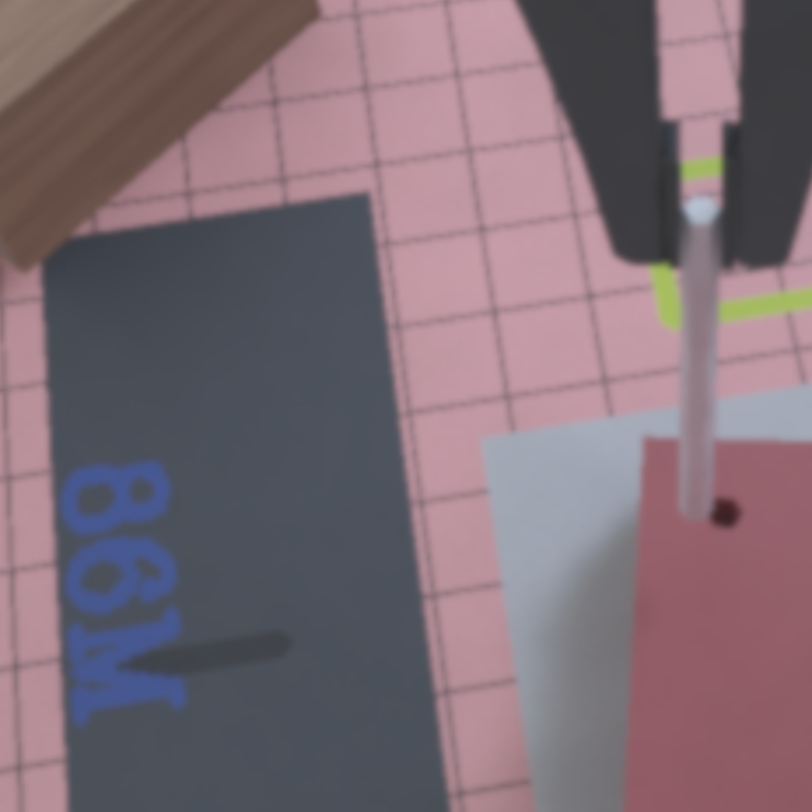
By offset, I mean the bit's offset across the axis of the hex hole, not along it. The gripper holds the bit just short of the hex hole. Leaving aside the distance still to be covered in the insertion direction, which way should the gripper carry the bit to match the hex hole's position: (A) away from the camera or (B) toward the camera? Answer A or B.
A

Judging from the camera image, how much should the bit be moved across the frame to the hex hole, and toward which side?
3.5 mm toward the right

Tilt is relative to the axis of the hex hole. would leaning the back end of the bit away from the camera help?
no

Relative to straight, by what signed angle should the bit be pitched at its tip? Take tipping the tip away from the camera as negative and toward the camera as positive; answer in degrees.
-8.9°
